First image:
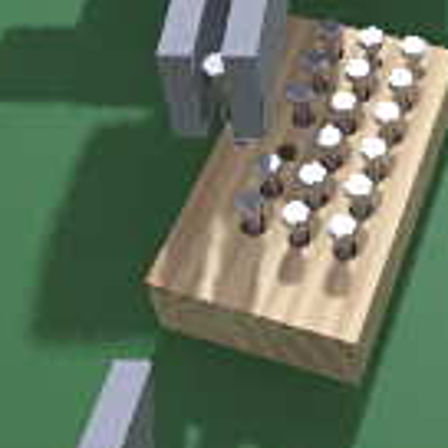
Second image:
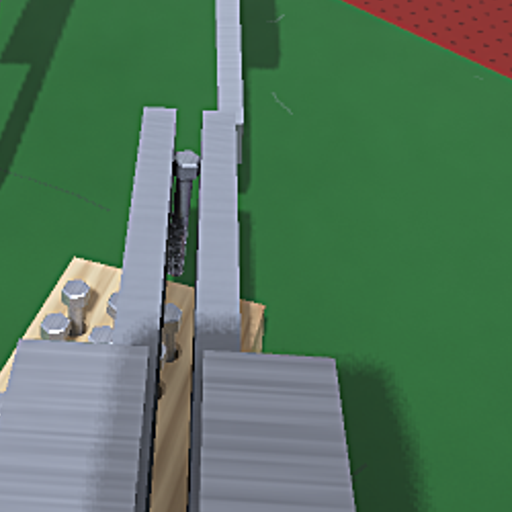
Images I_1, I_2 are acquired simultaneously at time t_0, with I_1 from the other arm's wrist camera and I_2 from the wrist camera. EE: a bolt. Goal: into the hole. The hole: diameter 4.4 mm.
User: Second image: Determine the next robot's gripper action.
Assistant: Swing the bolt's top 3 deg left, pivoting on its tip. Move the bolt 6.1 mm left and 13.4 mm to the near side. Then push it straight in.
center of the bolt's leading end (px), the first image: (240, 142)
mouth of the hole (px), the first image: (287, 151)
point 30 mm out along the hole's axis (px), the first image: (274, 52)
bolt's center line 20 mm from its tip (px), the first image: (219, 72)
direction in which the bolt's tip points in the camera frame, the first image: [0.10, 0.62, 0.78]
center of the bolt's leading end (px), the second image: (174, 271)
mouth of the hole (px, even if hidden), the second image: (132, 431)
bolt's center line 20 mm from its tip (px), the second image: (185, 169)
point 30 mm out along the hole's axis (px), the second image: (137, 278)
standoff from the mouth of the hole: 20.8 mm
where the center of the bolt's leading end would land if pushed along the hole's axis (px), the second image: (169, 368)
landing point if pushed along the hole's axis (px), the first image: (252, 206)
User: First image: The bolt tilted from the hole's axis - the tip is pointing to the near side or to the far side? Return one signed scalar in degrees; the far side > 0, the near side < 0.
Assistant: 1
